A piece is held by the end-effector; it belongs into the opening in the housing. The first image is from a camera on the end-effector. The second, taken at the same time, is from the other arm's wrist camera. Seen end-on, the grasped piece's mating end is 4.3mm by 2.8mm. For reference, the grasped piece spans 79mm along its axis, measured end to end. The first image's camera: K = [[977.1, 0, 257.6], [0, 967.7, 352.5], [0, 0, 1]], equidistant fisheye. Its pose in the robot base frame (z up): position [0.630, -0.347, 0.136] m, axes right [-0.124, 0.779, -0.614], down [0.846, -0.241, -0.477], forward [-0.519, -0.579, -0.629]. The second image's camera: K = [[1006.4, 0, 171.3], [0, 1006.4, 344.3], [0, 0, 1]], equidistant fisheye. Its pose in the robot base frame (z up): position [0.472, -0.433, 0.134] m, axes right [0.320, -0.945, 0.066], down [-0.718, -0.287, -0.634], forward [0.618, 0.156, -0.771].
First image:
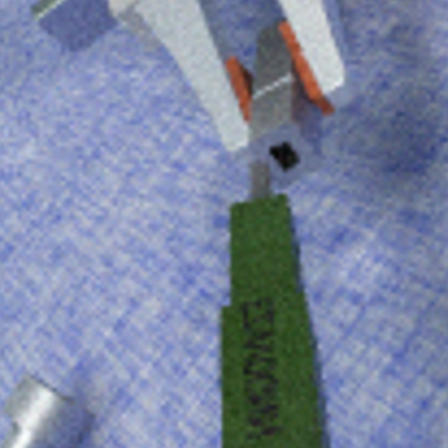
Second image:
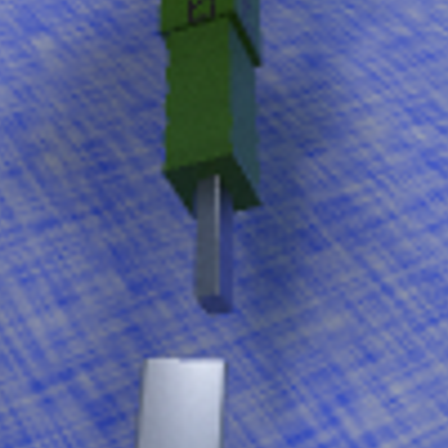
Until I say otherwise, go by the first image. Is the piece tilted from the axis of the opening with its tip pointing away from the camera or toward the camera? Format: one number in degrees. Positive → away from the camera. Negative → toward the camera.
0
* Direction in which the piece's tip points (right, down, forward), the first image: [-0.03, -0.65, 0.76]
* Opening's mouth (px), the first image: x=285, y=156
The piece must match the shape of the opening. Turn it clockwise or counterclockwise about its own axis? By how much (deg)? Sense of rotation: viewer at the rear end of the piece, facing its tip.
Hard to tell from this view: somewhere between 6 deg counterclockwise and 39 deg counterclockwise. A closer look or another angle would help.
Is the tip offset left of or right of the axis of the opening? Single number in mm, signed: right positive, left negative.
-3.5
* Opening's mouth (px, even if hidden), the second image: x=186, y=383
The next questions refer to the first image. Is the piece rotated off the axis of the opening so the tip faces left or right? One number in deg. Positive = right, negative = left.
-4
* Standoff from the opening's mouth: 7.1 mm
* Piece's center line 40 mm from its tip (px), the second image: x=211, y=29
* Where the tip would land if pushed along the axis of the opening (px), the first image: x=262, y=149
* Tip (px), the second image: x=213, y=305
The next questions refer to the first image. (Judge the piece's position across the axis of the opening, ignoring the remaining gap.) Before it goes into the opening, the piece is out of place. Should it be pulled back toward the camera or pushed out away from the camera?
Pushed out
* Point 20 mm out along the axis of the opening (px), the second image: x=198, y=214
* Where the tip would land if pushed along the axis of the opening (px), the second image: x=209, y=370
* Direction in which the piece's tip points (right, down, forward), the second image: [-0.02, 0.86, -0.51]
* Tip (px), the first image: x=260, y=172
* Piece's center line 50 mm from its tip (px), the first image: x=277, y=415
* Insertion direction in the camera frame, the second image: [-0.07, 0.87, -0.48]
